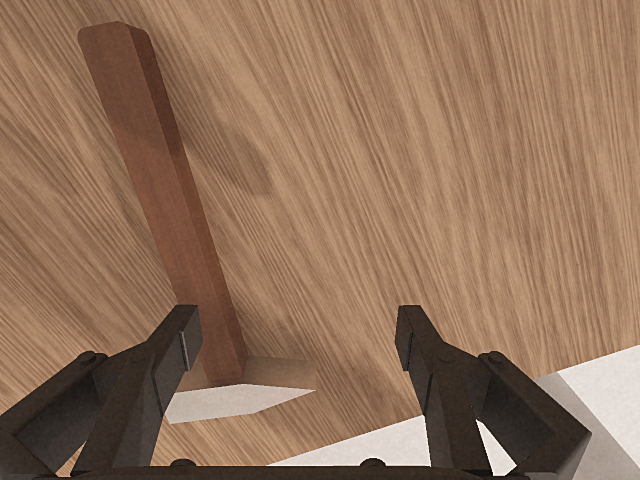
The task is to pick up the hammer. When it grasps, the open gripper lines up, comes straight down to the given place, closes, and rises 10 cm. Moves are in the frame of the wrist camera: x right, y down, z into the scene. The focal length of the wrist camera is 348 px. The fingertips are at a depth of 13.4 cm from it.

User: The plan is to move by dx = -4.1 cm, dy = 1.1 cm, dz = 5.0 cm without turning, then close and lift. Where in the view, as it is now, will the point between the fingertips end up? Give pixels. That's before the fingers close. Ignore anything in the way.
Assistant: [226, 321]

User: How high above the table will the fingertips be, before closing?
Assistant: 0.4 cm

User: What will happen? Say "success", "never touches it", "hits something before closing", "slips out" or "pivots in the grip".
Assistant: success

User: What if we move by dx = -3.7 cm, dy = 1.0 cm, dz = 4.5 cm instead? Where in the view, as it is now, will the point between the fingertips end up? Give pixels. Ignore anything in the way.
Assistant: [231, 322]

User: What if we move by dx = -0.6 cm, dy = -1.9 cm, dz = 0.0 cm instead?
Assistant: [283, 274]
